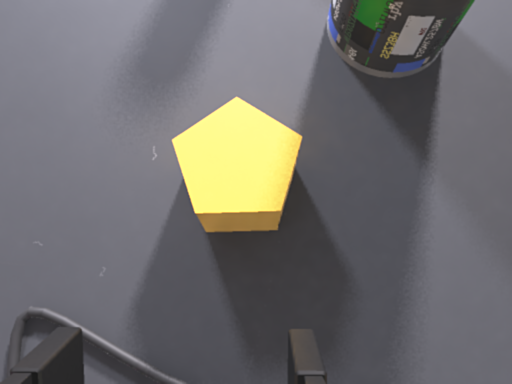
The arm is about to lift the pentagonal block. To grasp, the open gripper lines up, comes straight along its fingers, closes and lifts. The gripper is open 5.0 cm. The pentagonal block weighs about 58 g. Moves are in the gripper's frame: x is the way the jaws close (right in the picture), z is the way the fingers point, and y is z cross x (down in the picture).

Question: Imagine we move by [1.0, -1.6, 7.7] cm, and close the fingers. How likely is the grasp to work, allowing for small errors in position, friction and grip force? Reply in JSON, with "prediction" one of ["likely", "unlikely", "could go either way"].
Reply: {"prediction": "likely"}

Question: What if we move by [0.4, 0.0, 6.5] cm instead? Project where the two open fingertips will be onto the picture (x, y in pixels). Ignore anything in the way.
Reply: [163, 278] and [285, 279]

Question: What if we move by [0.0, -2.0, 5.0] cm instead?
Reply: [142, 238] and [278, 239]

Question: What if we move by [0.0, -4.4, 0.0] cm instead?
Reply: [76, 185] and [290, 186]
